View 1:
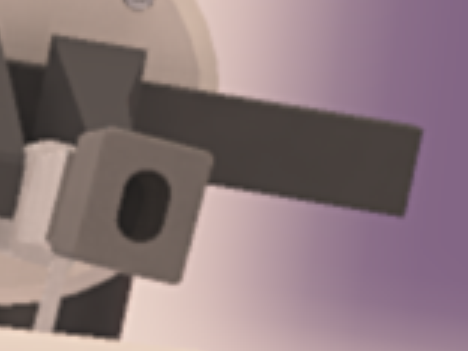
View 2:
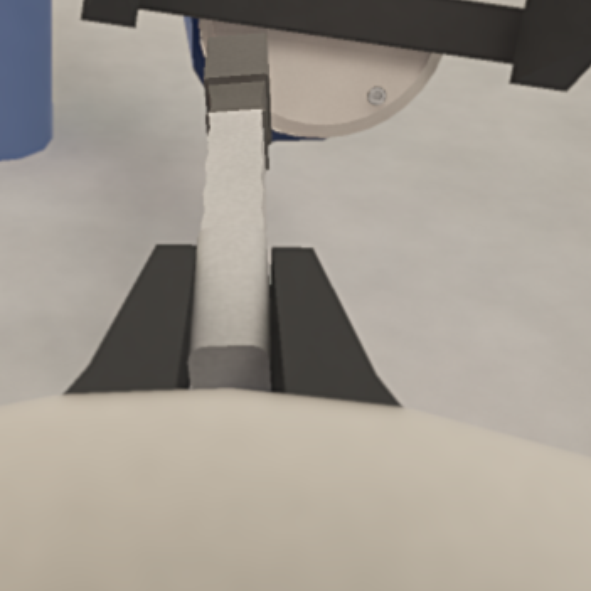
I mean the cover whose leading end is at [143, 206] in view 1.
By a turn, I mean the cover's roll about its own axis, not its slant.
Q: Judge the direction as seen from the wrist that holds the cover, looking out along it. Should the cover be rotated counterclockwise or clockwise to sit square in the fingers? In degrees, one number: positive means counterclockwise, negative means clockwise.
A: -5
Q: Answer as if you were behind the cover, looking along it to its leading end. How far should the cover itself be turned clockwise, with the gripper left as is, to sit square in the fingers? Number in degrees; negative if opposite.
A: 5
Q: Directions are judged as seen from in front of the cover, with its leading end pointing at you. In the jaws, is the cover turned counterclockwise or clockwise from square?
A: clockwise
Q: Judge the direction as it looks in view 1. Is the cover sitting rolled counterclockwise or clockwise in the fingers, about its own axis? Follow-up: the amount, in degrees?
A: 5 degrees clockwise
